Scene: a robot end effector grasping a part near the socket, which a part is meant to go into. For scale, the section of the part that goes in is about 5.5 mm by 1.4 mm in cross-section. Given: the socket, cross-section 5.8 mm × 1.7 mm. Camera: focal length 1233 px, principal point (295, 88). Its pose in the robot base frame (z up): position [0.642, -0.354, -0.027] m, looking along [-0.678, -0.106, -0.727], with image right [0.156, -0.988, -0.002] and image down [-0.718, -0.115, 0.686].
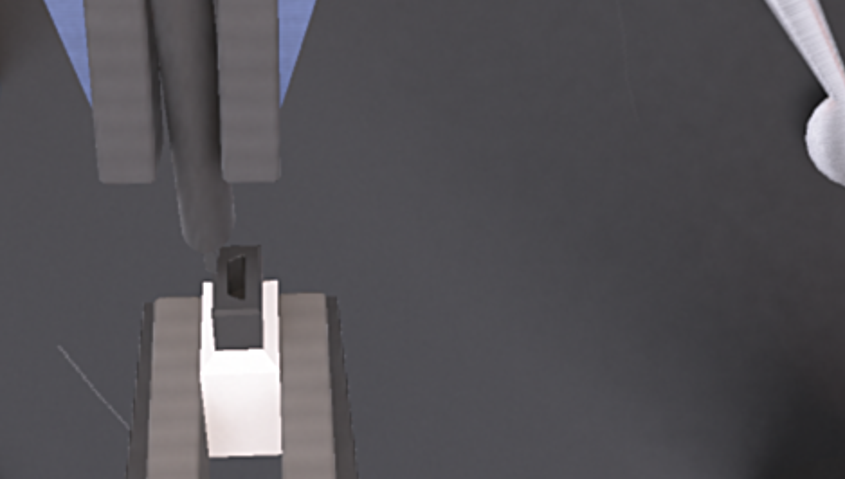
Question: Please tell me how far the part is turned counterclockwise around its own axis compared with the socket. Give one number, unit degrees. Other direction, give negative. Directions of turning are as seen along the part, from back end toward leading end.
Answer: -1

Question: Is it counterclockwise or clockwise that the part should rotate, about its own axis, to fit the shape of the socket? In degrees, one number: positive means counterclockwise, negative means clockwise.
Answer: 1

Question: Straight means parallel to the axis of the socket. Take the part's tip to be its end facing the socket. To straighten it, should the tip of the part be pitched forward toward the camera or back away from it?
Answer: The tip should be pitched back away from the camera.

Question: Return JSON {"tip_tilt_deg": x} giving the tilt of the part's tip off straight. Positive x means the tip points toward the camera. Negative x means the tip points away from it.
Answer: {"tip_tilt_deg": 2}

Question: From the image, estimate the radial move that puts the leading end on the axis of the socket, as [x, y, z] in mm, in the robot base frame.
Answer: [0.5, -2.5, 2.0]

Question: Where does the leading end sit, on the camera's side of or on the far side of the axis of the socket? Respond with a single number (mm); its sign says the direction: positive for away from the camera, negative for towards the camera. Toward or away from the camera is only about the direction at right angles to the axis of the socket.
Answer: 2

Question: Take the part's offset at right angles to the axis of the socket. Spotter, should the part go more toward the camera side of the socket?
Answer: Yes

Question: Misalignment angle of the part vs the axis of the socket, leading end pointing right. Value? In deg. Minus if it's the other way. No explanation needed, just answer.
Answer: 1

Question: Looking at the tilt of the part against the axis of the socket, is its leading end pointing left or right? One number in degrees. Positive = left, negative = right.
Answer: -1

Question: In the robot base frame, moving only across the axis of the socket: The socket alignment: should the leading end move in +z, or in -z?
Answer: +z

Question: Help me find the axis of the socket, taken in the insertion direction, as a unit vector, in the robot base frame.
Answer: [-0.98, -0.17, 0.04]
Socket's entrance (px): (236, 277)
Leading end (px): (212, 256)
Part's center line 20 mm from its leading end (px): (194, 106)
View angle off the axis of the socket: 41°
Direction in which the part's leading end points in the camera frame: [0.04, 0.78, 0.63]
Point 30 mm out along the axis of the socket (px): (220, 48)
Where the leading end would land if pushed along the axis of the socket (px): (213, 262)
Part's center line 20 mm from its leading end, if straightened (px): (199, 111)
